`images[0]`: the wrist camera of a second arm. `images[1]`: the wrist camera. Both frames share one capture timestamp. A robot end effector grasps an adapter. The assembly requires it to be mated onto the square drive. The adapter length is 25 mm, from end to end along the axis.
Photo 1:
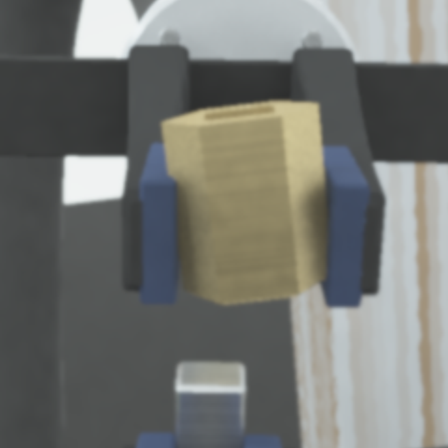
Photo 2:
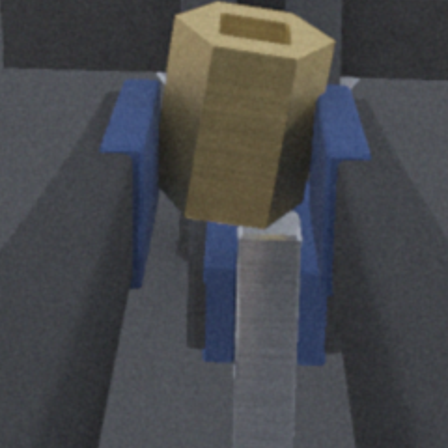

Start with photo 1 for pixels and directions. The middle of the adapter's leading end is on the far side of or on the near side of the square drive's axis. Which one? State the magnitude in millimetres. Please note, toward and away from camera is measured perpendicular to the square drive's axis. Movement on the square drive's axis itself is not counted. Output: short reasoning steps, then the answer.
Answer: Photo 1: leading end at (258, 283), square drive at (210, 373)
Photo 2: leading end at (226, 192), square drive at (269, 222)
Let g be the gap along the axis, d the offset away from photo 1's camera, and s the offset to the right in photo 1
s ≈ 6.4 mm
In photo 1 it looks 13.5 mm out along the axis: 0.92 g + 0.4 d - 0.01 s = 13.5
In photo 2 it looks 3.9 mm out along the axis: 0.91 g - 0.42 d - 0.01 s = 3.9
Solving: g = 9.7 mm, d = 11.6 mm
=> Far side, 11.6 mm
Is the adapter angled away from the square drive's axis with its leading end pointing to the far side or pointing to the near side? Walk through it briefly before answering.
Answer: If it were straight, the adapter would be seen about 71° from end-on
It's seen about 75° from end-on
Its back end leans 75 - 71 = 4° to the far side, so its leading end points to the near side
=> Near side
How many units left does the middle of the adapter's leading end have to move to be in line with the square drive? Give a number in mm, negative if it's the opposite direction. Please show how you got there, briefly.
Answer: Leading end at (258, 283), square drive at (210, 373)
Gap along the axis ≈ 9.7 mm
Pushed straight on, it lands at (255, 344)
Its miss has a component of 44.1 px right
Scale that way ≈ 6.88 px/mm
Offset = 44.1 / 6.88 = 6.4 mm
=> 6.4
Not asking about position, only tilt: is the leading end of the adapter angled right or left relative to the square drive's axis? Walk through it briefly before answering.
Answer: Leading end at (258, 283)
20 mm back along its center line: (243, 147)
If it were straight, that would be at (262, 148)
The difference has a component of 19.6 px left
At about 7.09 px/mm, that's 19.6 / 7.09 = 2.8 mm
Its back end leans asin(2.8 / 20) = 8° that way, so its leading end points right
=> Right
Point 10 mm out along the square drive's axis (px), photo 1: (212, 306)
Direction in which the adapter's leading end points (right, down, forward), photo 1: [0.12, 0.95, 0.29]
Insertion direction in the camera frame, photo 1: [-0.01, 0.94, 0.35]
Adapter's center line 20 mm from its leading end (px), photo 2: (249, 61)
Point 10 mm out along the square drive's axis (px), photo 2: (271, 161)
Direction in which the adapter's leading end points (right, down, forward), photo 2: [-0.16, 0.95, 0.26]
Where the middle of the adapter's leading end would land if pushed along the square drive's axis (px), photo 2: (224, 255)
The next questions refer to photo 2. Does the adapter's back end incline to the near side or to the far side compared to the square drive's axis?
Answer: Near side
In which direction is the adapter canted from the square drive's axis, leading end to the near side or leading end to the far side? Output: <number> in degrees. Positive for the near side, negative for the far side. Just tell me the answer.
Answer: -4
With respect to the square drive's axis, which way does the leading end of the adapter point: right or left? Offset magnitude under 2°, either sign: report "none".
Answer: Left
